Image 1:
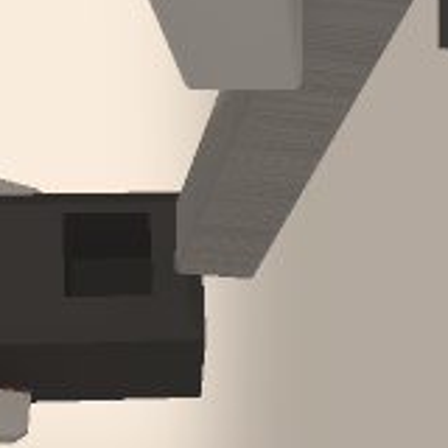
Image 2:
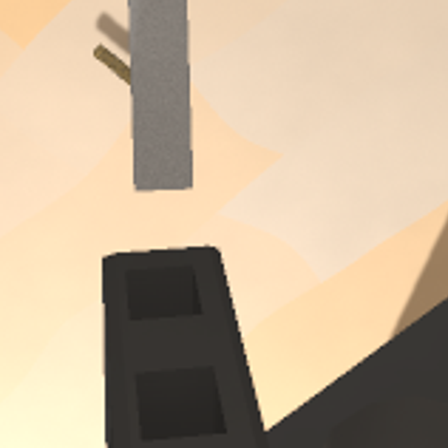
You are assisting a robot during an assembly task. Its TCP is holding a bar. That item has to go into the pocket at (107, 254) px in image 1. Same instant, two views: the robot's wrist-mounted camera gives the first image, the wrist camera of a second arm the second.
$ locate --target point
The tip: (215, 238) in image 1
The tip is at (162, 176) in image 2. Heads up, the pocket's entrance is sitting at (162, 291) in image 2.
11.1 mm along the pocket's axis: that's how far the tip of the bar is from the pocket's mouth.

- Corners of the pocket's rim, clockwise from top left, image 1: (62, 213), (149, 212), (153, 295), (64, 297)
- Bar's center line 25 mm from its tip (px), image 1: (249, 166)
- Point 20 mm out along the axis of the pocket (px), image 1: (102, 204)
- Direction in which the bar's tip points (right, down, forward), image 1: [-0.25, 0.19, 0.95]
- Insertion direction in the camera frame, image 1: [-0.13, 0.18, 0.98]
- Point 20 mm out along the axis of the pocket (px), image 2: (161, 174)
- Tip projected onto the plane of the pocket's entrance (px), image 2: (163, 235)
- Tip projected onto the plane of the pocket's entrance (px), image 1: (213, 264)
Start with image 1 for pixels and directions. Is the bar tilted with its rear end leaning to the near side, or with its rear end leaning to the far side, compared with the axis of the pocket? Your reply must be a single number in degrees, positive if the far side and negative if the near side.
1
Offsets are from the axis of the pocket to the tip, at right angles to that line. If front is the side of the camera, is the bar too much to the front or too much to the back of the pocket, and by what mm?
Too much to the front, 1.3 mm.
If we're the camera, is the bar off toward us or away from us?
toward us
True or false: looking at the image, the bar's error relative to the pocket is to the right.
True
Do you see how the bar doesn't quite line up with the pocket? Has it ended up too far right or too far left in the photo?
It's ended up too far right.
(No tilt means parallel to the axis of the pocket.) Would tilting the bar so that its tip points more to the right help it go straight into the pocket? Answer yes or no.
yes
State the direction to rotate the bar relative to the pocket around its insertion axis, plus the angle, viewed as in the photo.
counterclockwise, 4°
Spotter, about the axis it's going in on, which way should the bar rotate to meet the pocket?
Counterclockwise
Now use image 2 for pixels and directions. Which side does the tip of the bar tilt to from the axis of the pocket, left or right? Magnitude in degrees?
Right, 1°
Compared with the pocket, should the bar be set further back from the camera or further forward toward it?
Further forward
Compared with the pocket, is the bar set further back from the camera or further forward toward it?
Further back
